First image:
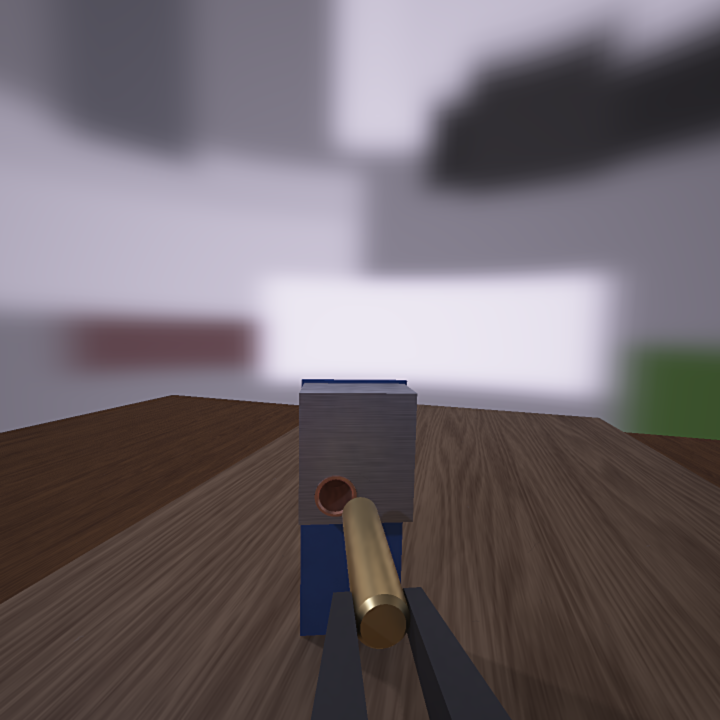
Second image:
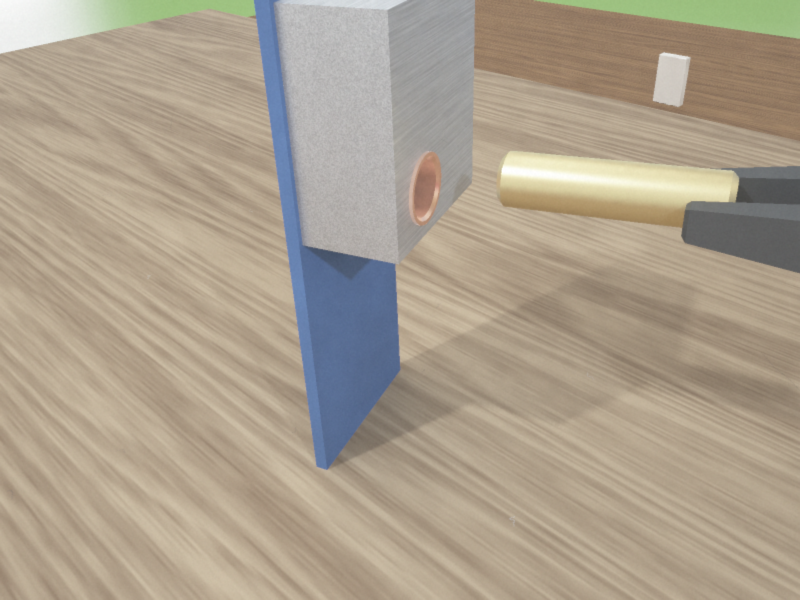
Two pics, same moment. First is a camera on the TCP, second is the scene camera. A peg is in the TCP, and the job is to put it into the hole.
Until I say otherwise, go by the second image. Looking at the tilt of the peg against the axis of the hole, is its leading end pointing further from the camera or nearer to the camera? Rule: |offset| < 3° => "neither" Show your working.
If it were straight, the peg would be seen about 74° from end-on
It's seen about 75° from end-on
Its rear end leans 75 - 74 = 1° further from the camera, so its leading end points nearer to the camera
=> neither

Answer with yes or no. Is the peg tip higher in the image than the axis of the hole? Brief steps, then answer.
Leading end at (502, 178), hole at (427, 189)
Gap along the axis ≈ 23.5 mm
Pushed straight in, it lands at (441, 169)
Its miss has a component of 21.4 px toward the top of the picture
Scale that way ≈ 2.82 px/mm
Offset = 21.4 / 2.82 = 7.6 mm
=> Yes

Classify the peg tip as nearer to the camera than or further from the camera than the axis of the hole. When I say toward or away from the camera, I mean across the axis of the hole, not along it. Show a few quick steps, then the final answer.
The second image: leading end at (502, 178), hole at (427, 189)
The first image: leading end at (359, 512), hole at (335, 496)
Let g be the gap along the axis, d the offset away from the second image's camera, and s the offset downward in the second image
s ≈ -7.6 mm
In the second image it looks 25.8 mm out along the axis: 0.93 g + 0.36 d + 0.01 s = 25.8
In the first image it looks 13.0 mm across the axis (right is positive): 0.89 d - 0.46 s = 13.0
Solving: g = 23.7 mm, d = 10.7 mm
=> Further
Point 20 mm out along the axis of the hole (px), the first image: (336, 513)
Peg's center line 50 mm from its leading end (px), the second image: (649, 193)
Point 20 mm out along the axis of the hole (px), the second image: (480, 197)
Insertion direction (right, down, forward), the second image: [-0.91, -0.20, 0.37]
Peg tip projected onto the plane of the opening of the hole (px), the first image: (356, 492)
